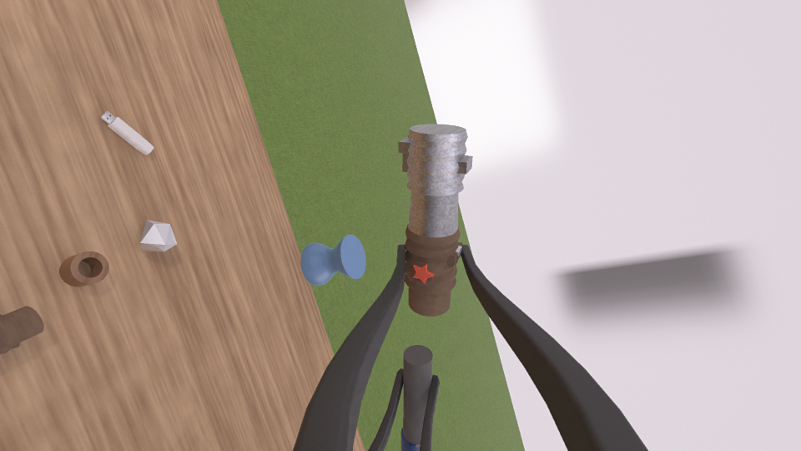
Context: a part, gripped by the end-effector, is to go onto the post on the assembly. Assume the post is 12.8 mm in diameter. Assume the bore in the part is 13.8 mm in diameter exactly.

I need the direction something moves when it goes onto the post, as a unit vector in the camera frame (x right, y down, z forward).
[0.00, 0.93, 0.38]

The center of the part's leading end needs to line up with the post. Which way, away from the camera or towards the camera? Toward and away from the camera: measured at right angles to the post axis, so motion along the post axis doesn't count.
Towards

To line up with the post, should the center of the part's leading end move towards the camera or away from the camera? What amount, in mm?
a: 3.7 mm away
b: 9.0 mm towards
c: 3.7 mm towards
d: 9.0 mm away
b

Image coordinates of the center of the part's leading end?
[429, 303]

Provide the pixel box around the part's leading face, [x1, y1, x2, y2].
[408, 291, 449, 317]

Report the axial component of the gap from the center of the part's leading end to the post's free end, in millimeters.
20.3 mm

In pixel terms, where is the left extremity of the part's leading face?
[408, 302]

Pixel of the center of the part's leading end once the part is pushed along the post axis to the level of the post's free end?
[427, 341]

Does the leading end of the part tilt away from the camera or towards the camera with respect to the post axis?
Away

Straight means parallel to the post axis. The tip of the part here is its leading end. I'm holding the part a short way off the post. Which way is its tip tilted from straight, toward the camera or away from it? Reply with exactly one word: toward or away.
away

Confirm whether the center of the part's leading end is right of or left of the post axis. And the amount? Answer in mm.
Right, 4.2 mm

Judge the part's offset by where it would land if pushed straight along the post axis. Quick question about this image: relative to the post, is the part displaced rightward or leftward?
It's displaced rightward.

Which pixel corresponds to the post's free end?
[418, 354]

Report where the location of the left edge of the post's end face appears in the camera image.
[403, 354]

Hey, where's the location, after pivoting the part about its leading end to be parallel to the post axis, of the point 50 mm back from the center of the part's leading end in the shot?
[432, 193]

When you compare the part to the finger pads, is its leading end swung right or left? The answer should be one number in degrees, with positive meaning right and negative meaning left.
-1
